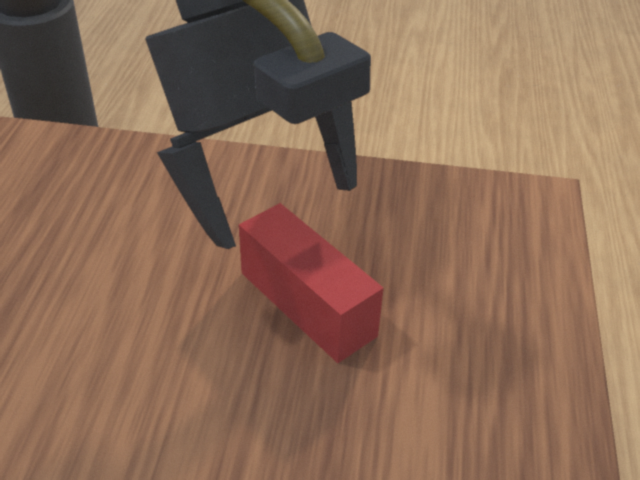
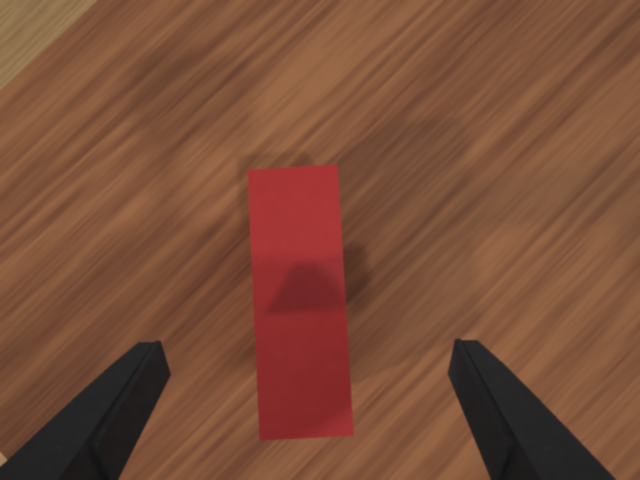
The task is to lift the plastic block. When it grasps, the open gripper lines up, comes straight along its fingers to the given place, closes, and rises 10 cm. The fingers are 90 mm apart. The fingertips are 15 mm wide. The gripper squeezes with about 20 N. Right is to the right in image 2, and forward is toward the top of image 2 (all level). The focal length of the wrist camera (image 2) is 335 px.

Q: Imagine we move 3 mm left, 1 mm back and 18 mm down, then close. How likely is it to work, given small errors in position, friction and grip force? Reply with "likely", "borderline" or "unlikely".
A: unlikely

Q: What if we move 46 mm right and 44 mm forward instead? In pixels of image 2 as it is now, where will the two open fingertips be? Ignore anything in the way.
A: (309, 220) and (590, 216)

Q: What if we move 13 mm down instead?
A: (184, 345) and (436, 344)

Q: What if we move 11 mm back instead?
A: (165, 391) and (451, 391)

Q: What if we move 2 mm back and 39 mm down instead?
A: (208, 336) and (416, 335)
